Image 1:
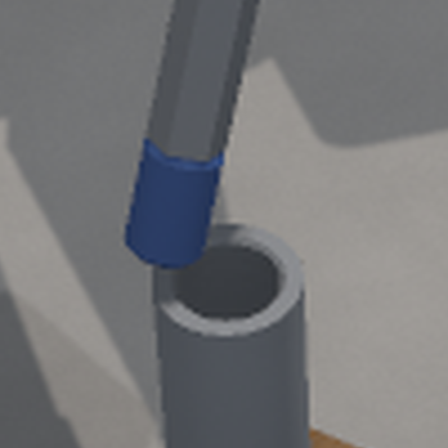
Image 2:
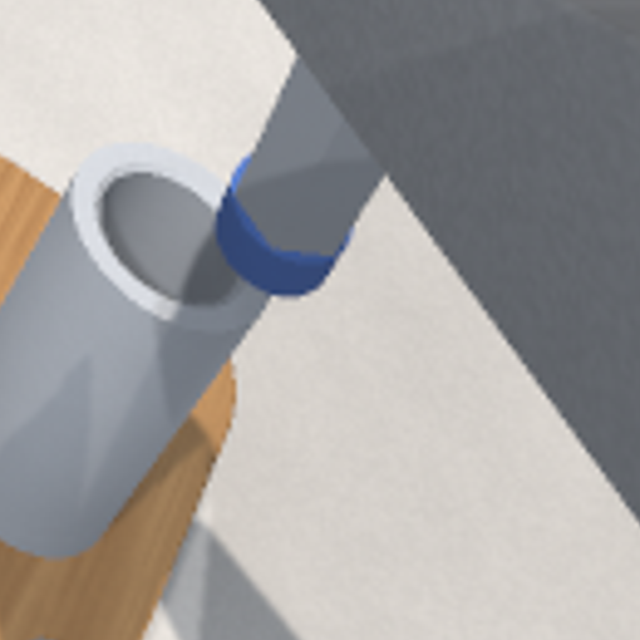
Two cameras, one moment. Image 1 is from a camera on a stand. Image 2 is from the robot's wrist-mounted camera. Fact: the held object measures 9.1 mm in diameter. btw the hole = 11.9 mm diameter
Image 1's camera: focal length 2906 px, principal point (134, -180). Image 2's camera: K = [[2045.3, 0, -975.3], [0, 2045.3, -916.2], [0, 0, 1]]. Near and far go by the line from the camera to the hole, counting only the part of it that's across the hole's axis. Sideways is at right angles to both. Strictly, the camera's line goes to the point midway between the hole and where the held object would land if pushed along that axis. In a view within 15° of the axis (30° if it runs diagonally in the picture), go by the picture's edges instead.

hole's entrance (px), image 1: (227, 278)
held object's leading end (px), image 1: (162, 251)
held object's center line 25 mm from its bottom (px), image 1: (205, 54)
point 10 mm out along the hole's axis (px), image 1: (223, 214)
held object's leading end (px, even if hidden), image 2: (270, 243)
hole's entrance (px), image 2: (171, 233)
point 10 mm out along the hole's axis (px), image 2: (206, 177)
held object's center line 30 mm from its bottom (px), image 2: (322, 148)
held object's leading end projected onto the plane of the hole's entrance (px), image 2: (257, 262)
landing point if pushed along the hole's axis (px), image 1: (163, 273)

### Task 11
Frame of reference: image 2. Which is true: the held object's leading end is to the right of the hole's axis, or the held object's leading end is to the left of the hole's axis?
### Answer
right

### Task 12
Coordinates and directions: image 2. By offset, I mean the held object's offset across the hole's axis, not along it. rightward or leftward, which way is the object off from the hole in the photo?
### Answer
rightward

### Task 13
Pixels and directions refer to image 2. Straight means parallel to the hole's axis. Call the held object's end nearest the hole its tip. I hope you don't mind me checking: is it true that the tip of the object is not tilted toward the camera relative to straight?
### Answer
Yes

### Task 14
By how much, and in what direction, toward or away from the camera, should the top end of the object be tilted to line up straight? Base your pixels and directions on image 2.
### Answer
21° away from the camera
